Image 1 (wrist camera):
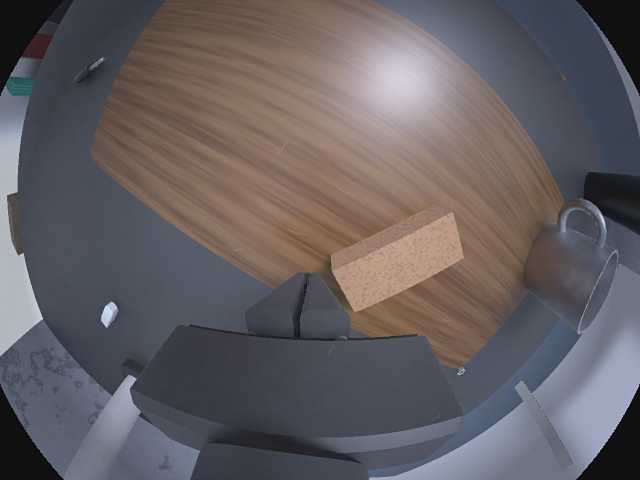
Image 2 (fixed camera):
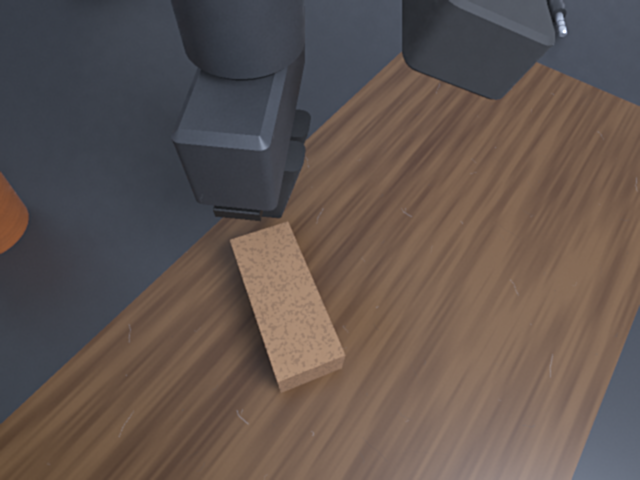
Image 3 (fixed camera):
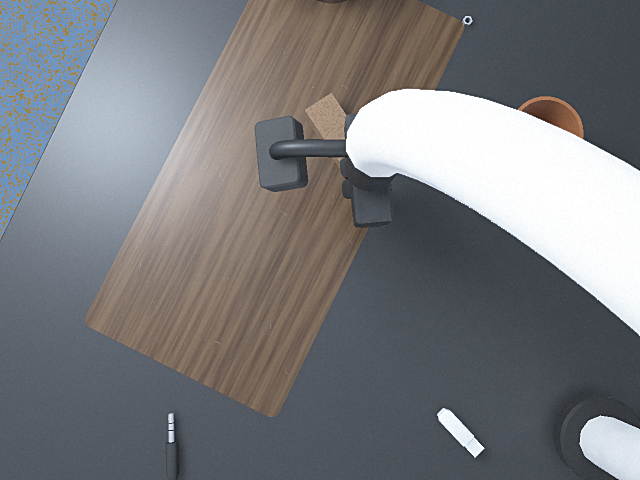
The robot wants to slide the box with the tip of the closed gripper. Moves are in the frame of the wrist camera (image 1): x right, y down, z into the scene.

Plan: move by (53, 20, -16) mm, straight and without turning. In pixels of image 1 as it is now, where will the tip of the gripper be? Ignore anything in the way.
(391, 317)

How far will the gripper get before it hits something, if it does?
About 13 mm

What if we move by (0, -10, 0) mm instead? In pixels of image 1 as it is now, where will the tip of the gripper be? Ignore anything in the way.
(308, 268)

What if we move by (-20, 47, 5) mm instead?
(281, 342)
